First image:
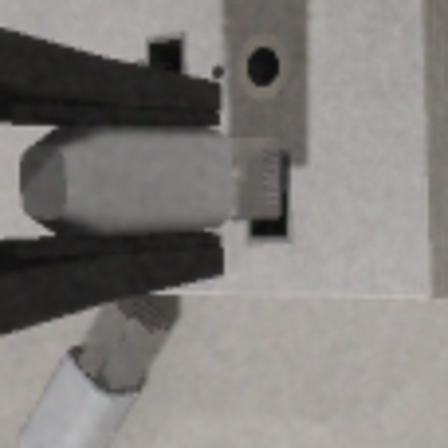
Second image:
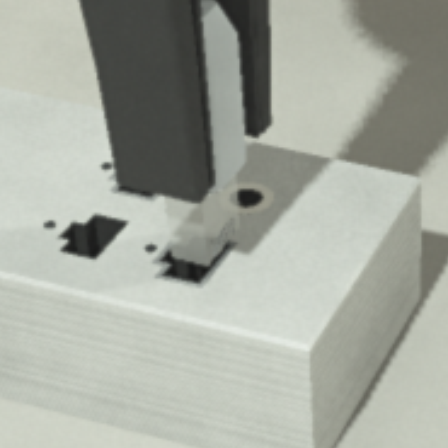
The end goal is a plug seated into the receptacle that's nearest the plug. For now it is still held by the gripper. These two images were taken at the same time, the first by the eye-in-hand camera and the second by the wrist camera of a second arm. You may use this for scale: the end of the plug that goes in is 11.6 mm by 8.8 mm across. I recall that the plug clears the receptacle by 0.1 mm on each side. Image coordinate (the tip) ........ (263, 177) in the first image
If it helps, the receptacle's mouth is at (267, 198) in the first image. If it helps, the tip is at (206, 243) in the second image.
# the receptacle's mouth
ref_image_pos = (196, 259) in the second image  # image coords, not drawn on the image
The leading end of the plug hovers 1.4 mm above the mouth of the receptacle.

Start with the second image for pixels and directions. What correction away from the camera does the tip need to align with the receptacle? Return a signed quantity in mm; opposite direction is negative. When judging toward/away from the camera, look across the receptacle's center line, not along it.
-3

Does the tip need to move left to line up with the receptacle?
Yes

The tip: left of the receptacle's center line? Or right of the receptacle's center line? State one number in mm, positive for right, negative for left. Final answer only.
2

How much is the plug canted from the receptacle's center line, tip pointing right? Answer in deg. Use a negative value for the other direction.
0
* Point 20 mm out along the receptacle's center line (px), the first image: (180, 201)
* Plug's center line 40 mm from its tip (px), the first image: (69, 181)
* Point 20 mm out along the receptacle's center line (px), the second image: (187, 160)
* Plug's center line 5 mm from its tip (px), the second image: (204, 219)
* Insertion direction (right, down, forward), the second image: [-0.07, 0.80, 0.60]
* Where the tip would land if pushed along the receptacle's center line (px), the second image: (207, 249)
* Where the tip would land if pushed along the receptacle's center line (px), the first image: (268, 177)
